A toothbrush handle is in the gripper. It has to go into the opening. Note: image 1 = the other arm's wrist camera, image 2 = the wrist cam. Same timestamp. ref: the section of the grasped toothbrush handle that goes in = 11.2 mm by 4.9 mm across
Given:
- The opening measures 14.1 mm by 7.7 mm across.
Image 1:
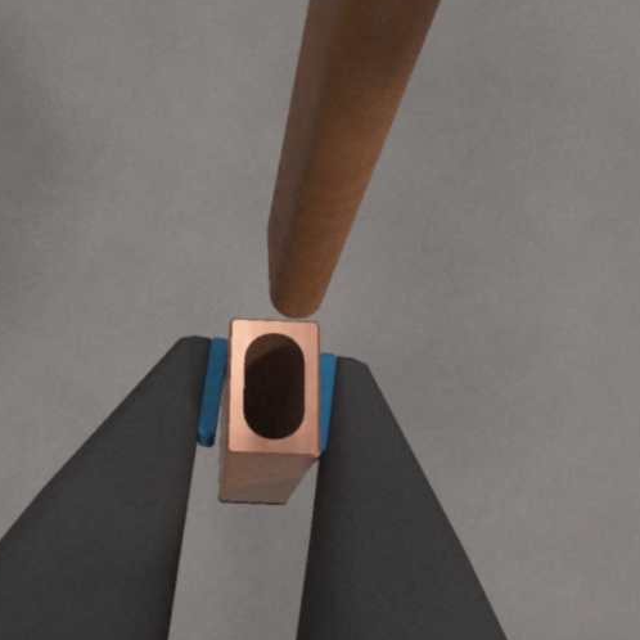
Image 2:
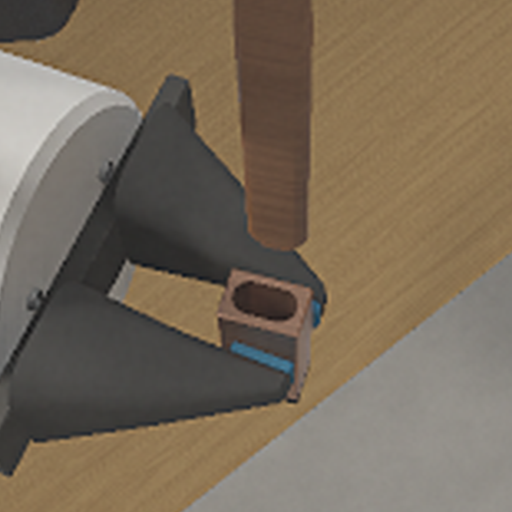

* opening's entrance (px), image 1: (274, 385)
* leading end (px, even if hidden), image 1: (289, 280)
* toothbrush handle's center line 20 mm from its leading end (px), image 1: (321, 165)
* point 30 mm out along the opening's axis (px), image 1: (304, 286)
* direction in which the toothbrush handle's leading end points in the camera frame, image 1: [-0.02, 0.29, 0.96]
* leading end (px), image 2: (278, 242)
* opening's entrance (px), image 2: (264, 301)
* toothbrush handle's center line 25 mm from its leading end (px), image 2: (276, 168)
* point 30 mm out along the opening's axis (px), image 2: (261, 228)
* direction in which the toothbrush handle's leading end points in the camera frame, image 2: [0.00, 0.38, 0.92]
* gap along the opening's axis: 25 mm
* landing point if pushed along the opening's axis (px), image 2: (279, 301)
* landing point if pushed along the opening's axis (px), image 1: (268, 362)
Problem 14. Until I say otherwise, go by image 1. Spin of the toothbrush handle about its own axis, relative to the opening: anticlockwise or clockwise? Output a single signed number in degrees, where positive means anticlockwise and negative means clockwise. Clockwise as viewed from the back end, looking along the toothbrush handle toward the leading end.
+3.0
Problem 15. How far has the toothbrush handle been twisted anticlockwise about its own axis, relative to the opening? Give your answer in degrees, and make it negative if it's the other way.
+3.0
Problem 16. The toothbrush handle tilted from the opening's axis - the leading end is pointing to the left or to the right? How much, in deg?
0.4° left
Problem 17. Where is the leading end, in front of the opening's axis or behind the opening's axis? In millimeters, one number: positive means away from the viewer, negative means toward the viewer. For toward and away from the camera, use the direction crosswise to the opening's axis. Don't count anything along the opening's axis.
+3
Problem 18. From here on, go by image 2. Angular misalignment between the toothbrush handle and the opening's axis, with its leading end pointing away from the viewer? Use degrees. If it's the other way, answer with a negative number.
+0.3
